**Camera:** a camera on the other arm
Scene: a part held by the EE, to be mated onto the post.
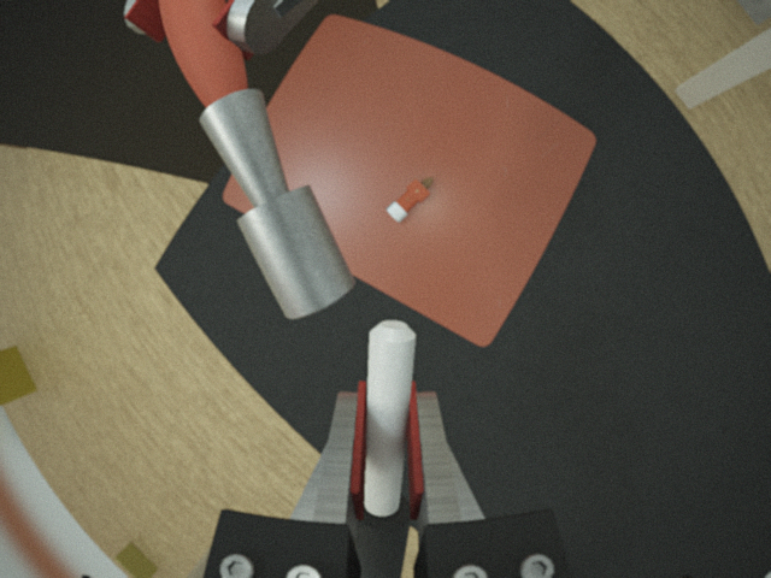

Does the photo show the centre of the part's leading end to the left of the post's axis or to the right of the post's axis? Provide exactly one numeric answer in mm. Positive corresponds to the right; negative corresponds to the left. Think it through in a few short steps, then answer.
Leading end at (321,299), post at (393,324)
Gap along the axis ≈ 3.7 mm
Pushed straight on, it lands at (321,320)
Its miss has a component of 72.5 px to the left
Scale that way ≈ 5.82 px/mm
Offset = 72.5 / 5.82 = 12.5 mm
Final answer: -12.5
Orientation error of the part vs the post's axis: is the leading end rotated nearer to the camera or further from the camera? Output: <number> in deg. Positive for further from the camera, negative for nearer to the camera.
3
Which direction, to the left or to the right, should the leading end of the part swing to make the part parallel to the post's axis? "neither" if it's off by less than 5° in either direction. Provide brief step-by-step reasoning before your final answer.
Leading end at (321,299)
50 mm back along its center line: (208,50)
If it were straight, that would be at (337,21)
The difference has a component of 124.2 px to the left
At about 5.49 px/mm, that's 124.2 / 5.49 = 22.6 mm
Its rear end leans asin(22.6 / 50) = 27° that way, so its leading end points to the right
Final answer: left
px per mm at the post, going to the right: 5.8
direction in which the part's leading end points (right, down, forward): [0.40, 0.87, 0.28]
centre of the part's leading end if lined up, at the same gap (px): (394,303)
